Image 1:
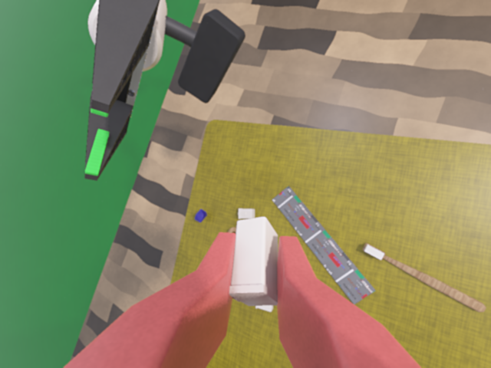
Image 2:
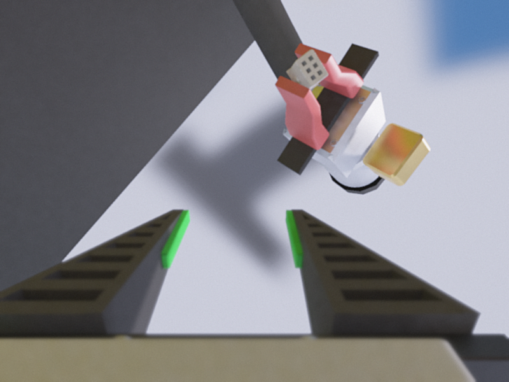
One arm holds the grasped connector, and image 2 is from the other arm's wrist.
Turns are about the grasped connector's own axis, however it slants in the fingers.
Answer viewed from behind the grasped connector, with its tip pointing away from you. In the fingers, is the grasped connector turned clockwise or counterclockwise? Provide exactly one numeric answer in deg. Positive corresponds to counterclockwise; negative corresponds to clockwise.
22
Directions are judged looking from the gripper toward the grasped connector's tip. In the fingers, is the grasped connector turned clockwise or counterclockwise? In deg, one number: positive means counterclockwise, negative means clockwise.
22
